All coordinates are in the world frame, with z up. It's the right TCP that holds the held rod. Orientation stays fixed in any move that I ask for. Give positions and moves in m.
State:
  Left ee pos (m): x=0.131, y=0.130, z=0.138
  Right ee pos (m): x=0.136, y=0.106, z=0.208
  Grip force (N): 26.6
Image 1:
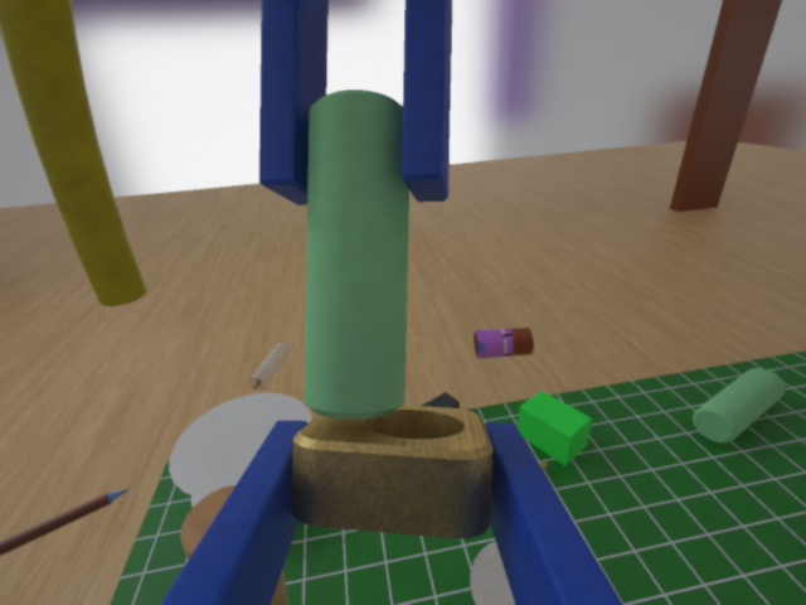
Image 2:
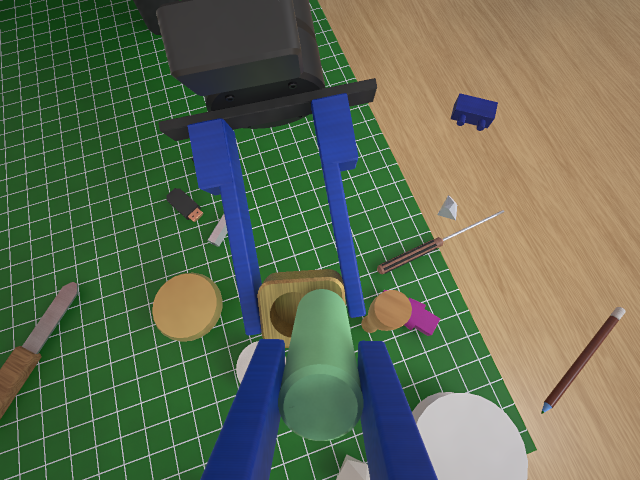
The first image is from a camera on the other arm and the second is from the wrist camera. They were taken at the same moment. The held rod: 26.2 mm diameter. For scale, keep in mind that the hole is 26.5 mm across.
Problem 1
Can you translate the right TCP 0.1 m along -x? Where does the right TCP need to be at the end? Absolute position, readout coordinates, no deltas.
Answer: x=0.036, y=0.106, z=0.208
